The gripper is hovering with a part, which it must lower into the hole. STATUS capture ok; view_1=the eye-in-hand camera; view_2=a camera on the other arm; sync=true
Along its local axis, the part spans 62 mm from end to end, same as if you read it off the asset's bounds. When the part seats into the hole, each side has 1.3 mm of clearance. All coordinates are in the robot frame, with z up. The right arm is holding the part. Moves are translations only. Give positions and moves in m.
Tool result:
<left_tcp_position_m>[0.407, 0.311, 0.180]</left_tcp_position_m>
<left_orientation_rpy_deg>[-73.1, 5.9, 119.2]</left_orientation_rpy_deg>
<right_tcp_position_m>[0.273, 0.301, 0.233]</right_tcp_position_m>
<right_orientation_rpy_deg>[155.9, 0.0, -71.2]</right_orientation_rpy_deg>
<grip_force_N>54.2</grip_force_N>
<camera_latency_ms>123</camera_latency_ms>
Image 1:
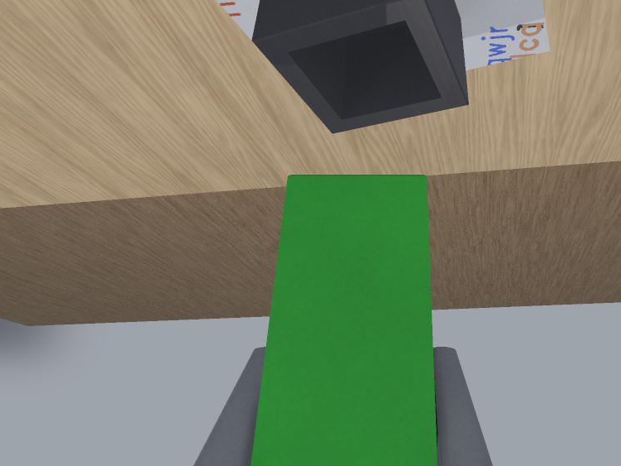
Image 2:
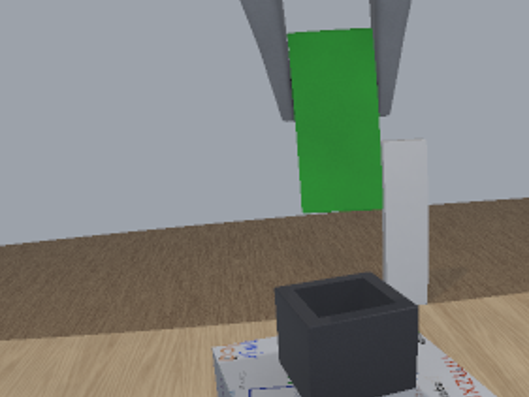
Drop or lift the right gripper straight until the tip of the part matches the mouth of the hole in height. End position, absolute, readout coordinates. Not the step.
[0.273, 0.301, 0.197]

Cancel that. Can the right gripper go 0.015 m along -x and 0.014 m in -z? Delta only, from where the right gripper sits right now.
[-0.015, 0.000, -0.014]
